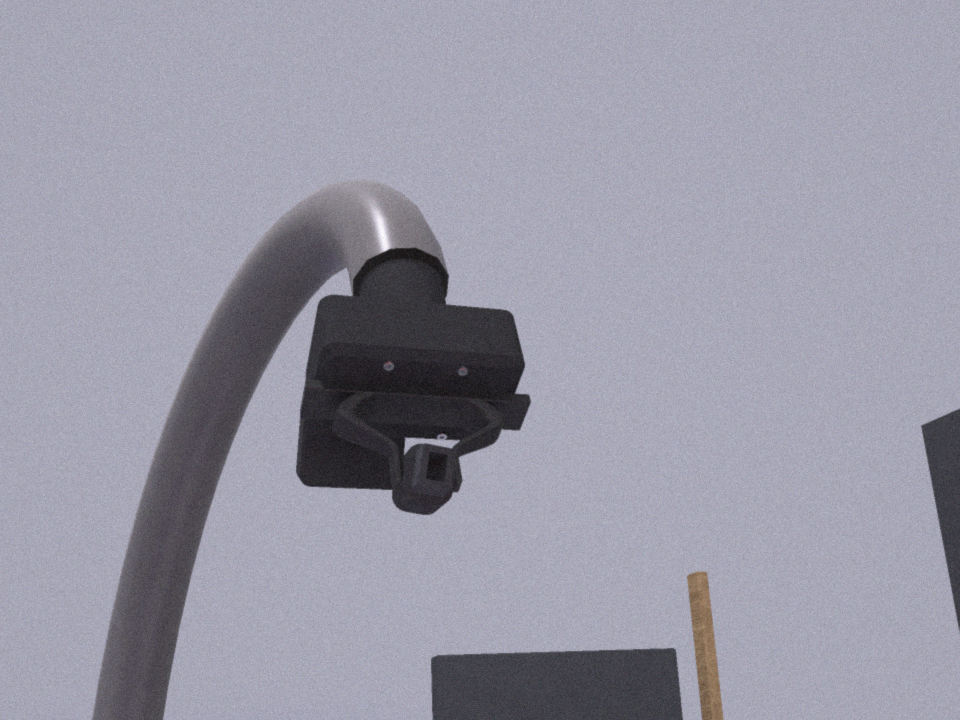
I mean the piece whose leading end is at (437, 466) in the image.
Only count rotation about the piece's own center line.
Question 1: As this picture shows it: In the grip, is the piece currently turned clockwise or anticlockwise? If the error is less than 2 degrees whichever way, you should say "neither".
clockwise

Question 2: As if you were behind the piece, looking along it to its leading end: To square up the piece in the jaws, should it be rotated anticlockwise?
no

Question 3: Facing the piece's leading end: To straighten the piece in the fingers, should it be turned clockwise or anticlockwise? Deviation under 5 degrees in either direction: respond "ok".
anticlockwise

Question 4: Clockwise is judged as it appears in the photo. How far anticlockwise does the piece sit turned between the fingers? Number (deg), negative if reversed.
-8

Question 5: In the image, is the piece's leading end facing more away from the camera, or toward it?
toward
